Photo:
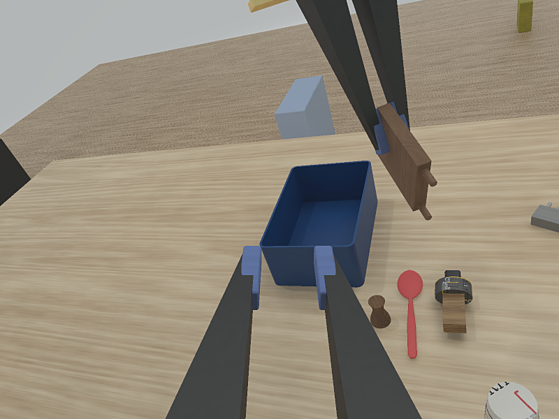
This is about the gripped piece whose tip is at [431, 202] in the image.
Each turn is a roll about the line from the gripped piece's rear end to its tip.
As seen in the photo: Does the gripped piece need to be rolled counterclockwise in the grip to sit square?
No
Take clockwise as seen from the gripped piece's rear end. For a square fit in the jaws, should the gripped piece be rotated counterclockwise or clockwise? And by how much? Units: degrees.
Counterclockwise, 6 deg
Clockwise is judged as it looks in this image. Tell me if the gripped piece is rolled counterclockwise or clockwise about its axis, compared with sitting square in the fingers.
Counterclockwise
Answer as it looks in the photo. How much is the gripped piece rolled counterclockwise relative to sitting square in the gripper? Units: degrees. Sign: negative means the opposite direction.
6
